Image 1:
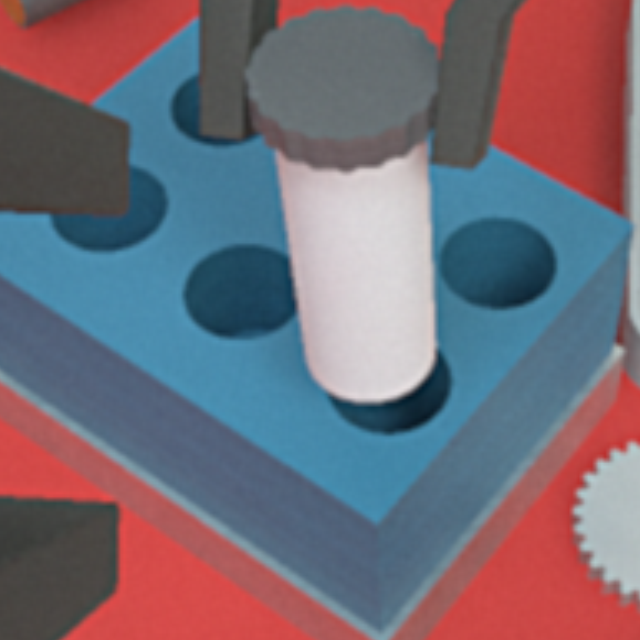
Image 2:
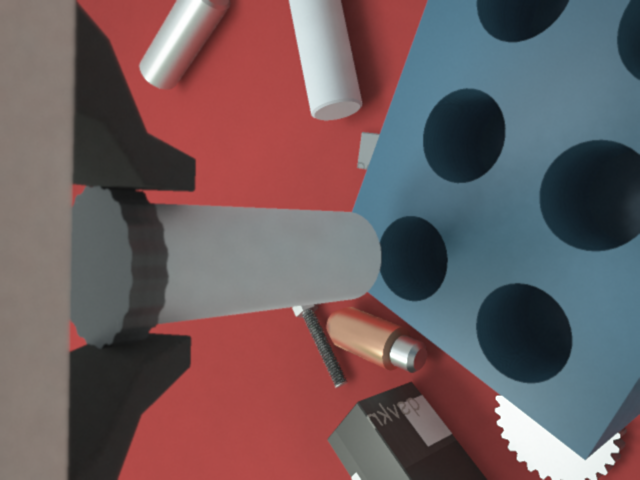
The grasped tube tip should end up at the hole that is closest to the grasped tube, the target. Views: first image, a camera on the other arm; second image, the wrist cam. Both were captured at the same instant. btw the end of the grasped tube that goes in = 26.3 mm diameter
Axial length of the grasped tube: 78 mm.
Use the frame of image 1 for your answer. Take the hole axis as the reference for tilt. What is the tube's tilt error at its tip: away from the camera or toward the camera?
The tip is off by 2° toward the camera.
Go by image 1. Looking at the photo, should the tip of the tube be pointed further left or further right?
It should be pointed further left.
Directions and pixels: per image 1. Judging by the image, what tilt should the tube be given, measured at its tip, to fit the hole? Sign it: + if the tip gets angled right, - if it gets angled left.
-2°
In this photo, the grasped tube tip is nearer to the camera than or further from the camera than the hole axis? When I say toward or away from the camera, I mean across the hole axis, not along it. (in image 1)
nearer
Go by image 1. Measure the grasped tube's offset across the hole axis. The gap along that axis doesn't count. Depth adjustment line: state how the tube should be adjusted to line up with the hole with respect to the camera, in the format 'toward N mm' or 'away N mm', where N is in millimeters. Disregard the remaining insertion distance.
away 6.7 mm
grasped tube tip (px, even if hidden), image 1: (371, 351)
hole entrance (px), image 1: (389, 381)
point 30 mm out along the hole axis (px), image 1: (387, 299)
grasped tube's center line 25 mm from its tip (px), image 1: (363, 273)
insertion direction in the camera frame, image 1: [-0.03, 0.60, 0.80]
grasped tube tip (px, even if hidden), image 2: (348, 255)
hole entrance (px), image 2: (410, 258)
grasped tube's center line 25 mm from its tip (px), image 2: (287, 258)
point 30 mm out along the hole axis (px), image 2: (346, 266)
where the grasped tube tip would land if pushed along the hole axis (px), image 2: (392, 251)
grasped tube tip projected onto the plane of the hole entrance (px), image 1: (373, 408)
